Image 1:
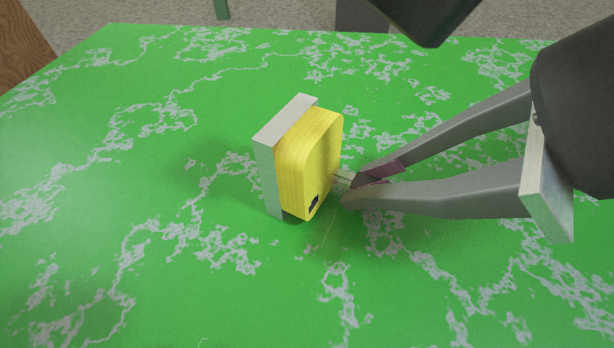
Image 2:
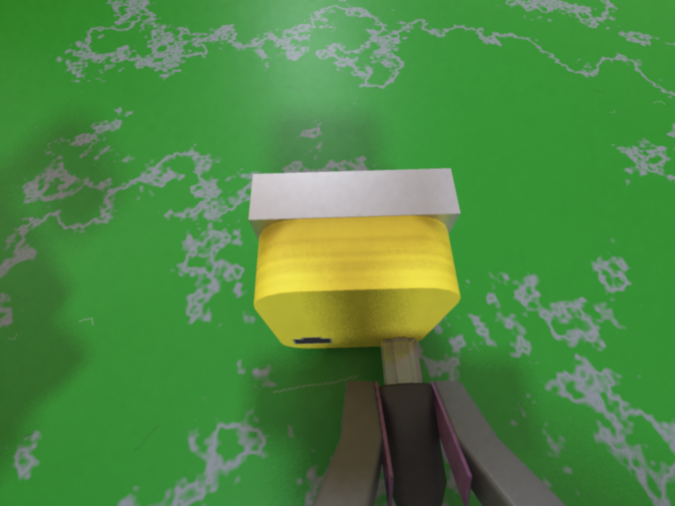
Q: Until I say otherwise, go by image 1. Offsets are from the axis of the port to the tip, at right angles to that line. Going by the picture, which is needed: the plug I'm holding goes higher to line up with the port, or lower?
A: lower

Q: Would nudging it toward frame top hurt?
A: Yes

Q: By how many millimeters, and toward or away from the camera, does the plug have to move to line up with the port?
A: 18.8 mm toward the camera.

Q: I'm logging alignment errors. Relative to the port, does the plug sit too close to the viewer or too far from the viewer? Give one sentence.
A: It sits too far from the viewer.

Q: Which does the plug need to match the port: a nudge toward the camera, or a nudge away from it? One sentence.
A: It needs a nudge toward the camera.
